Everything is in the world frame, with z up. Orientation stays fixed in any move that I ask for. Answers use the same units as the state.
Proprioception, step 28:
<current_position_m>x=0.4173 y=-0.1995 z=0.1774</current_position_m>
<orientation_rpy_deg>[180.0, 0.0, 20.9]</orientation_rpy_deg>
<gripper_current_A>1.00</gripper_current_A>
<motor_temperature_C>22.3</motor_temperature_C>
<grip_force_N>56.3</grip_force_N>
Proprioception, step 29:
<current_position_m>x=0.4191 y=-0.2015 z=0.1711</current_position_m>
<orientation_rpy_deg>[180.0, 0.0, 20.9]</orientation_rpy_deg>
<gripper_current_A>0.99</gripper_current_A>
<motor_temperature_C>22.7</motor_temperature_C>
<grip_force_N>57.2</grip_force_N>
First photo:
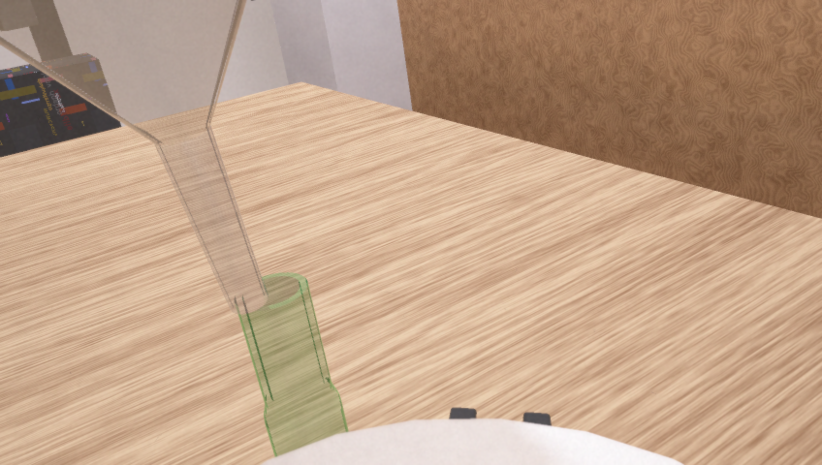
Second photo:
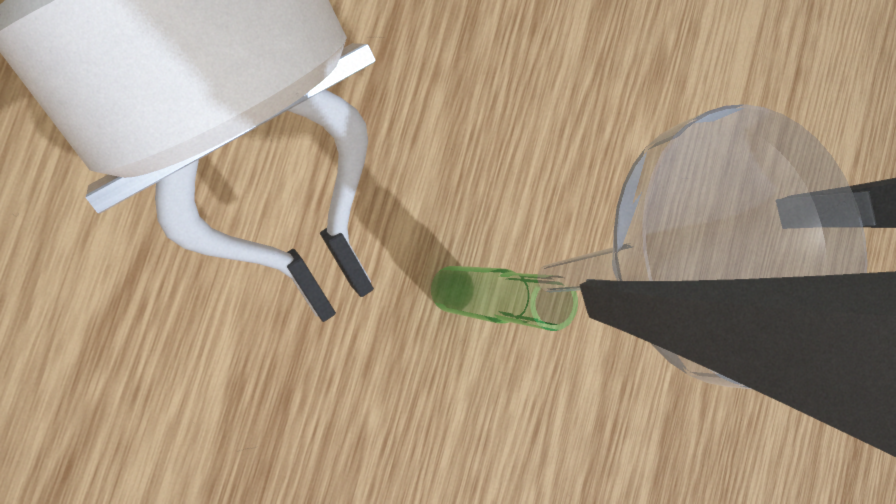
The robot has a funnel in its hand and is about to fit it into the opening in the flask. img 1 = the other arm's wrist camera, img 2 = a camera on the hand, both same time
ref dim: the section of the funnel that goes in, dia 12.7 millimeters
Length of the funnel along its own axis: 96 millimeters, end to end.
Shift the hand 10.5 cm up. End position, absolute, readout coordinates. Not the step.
x=0.4191 y=-0.2015 z=0.2761

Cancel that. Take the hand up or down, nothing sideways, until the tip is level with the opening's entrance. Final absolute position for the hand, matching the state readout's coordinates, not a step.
x=0.4191 y=-0.2015 z=0.1684
